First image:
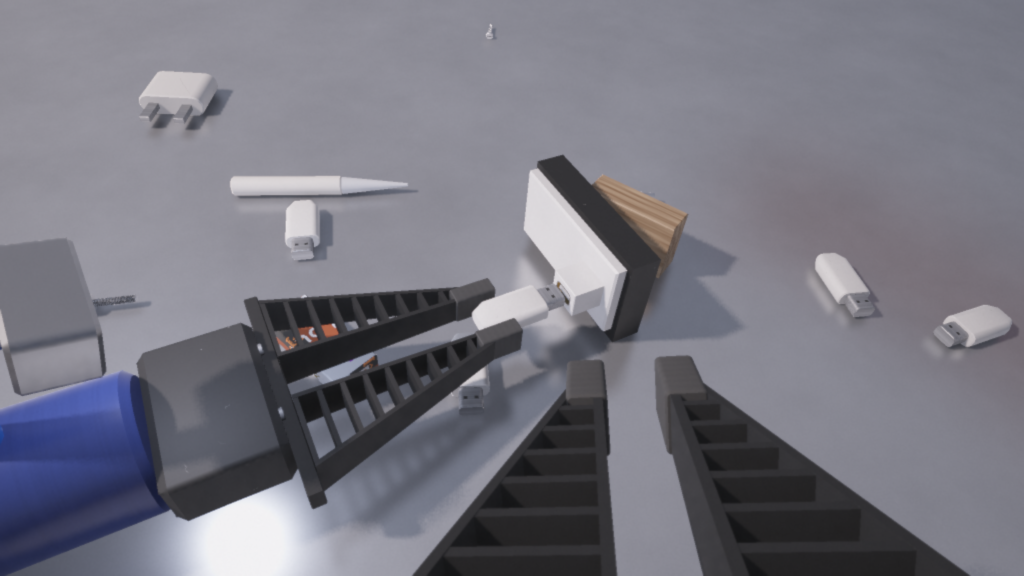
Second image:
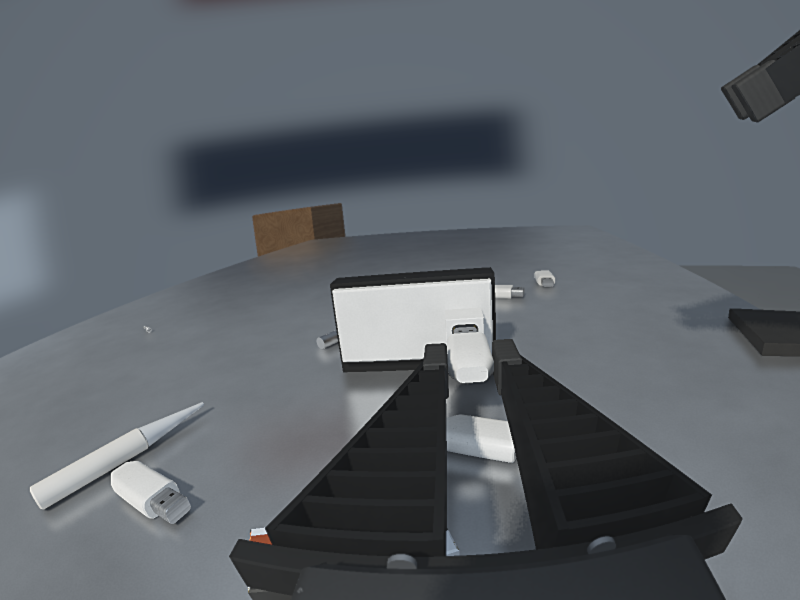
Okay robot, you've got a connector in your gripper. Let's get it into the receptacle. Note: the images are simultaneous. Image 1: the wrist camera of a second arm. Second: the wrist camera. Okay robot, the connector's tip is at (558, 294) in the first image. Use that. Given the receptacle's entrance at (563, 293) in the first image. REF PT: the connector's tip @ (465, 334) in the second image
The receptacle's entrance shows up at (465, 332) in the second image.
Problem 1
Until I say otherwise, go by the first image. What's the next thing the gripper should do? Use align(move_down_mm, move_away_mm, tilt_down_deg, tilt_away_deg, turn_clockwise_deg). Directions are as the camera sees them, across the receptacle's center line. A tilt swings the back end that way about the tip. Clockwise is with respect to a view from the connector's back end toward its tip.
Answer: align(0.2, 0.1, 0, 0, 0)
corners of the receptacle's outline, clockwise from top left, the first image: (557, 279), (570, 296), (568, 306), (556, 290)
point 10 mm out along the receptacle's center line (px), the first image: (545, 299)
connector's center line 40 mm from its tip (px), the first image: (484, 321)
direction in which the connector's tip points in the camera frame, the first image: [0.88, -0.30, 0.36]
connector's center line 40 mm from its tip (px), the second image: (471, 370)
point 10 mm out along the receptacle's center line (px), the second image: (466, 340)
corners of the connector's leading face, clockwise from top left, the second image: (453, 327), (477, 326), (477, 340), (453, 341)
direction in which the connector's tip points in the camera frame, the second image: [0.10, -0.27, 0.96]
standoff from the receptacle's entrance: 2.5 mm
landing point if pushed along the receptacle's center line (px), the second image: (465, 332)
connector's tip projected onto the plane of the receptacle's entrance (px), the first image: (563, 292)

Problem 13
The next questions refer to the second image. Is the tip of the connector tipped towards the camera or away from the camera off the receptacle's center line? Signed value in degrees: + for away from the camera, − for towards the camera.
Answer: -0.1
